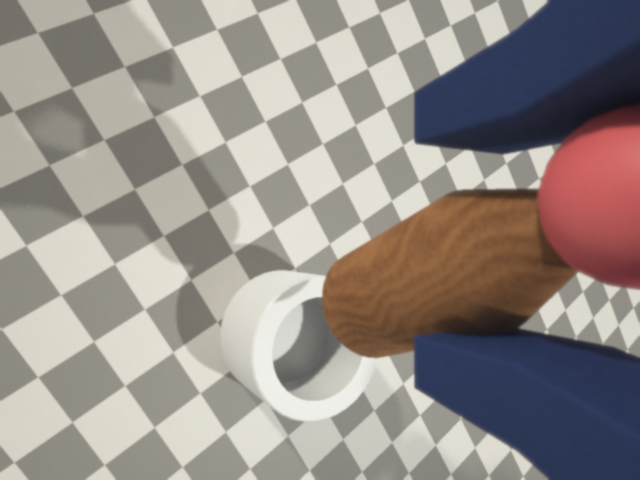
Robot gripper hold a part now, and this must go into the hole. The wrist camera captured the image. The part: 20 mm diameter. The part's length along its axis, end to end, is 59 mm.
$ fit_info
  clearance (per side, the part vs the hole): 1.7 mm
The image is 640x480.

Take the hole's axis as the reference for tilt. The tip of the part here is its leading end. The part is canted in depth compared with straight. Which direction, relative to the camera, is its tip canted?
Away from the camera
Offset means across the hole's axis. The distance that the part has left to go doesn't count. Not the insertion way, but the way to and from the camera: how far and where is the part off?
4.9 mm too close to the camera
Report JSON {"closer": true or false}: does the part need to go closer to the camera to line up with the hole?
{"closer": false}
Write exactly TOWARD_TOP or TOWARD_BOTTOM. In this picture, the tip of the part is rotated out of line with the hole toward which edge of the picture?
TOWARD_BOTTOM
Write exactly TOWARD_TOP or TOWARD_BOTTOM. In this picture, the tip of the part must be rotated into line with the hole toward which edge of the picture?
TOWARD_TOP
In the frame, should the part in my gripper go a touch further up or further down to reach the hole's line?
down
